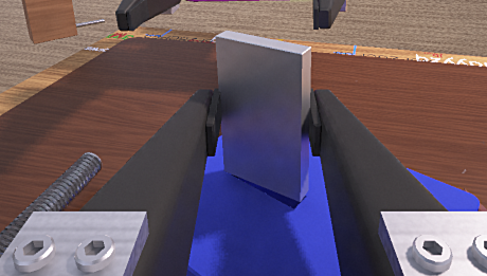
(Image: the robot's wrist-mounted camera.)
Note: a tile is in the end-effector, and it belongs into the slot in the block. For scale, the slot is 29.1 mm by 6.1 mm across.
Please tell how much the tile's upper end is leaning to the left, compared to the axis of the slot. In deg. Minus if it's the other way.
1
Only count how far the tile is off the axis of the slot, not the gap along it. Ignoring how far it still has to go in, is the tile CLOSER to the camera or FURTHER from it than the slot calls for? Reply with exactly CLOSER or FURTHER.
CLOSER
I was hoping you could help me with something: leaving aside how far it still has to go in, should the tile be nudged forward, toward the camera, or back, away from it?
back
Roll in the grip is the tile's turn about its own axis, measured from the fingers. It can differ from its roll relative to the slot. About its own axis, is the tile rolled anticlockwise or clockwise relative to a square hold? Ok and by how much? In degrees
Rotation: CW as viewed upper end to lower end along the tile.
clockwise, 31°
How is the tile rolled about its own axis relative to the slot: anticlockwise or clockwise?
anticlockwise
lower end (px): [264, 180]
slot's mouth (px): [263, 182]
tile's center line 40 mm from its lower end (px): [262, 70]
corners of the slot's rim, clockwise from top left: [224, 170], [236, 161], [304, 196], [293, 207]
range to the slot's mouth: 14.6 cm
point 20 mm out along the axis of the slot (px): [262, 131]
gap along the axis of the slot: 2.4 mm
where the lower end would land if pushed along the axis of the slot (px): [264, 186]
